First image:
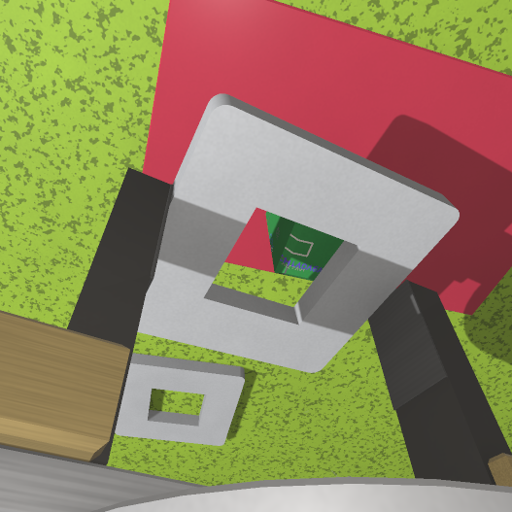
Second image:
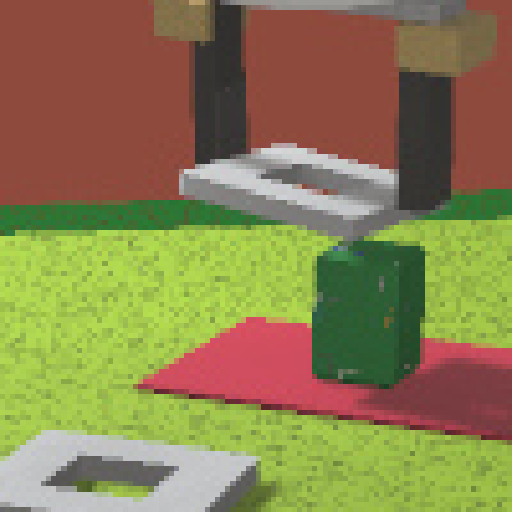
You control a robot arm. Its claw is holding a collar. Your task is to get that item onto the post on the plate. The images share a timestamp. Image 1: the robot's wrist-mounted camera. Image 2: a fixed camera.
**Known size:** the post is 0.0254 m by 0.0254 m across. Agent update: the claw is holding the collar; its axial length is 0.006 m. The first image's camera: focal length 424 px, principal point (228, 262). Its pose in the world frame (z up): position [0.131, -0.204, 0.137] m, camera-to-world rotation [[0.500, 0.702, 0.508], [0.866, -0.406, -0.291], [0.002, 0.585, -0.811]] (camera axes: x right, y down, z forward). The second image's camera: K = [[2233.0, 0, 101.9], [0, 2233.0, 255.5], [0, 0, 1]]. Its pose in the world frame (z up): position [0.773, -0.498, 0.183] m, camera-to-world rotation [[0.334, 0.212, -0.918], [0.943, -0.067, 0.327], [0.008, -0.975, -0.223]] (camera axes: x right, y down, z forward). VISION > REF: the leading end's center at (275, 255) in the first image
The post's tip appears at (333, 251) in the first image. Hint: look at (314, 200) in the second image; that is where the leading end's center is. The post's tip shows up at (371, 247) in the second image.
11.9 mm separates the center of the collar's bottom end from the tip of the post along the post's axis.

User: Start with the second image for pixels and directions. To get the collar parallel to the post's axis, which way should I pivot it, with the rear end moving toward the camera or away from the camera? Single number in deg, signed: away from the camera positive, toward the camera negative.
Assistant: 3
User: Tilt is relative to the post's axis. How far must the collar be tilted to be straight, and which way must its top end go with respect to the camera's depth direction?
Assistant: 3 degrees, top end away from the camera
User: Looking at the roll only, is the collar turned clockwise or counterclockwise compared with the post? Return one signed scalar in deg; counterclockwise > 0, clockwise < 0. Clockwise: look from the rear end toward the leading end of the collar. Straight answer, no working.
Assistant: -11
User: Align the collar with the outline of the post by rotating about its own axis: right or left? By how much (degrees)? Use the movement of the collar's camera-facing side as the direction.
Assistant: Right, 11°
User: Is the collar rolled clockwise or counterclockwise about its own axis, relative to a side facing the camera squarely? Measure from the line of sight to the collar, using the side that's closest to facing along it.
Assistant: Clockwise
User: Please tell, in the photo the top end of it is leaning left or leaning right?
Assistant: right
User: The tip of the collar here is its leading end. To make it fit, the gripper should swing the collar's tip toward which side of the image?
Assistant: Right
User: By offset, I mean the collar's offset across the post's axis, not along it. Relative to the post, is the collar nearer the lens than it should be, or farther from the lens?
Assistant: Farther
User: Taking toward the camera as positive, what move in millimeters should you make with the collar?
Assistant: 7.9 mm
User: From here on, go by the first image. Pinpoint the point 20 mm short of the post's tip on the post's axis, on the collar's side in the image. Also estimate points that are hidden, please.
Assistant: (351, 298)
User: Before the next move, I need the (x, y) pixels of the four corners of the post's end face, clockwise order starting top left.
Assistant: (311, 208), (387, 227), (353, 288), (284, 273)
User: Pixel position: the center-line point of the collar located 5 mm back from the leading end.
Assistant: (279, 269)
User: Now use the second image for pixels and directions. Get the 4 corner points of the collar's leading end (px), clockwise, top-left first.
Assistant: (174, 193), (281, 164), (450, 207), (351, 241)
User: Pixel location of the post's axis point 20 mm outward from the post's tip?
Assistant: (373, 180)
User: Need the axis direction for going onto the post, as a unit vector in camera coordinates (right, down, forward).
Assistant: [-0.01, 0.97, 0.22]
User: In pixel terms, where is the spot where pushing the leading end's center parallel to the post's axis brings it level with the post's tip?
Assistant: (313, 239)
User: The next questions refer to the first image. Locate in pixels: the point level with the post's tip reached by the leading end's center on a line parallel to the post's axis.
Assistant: (271, 230)
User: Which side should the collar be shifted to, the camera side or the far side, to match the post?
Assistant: The far side, 11.8 mm.
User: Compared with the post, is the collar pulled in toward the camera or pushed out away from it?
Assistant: Pulled in
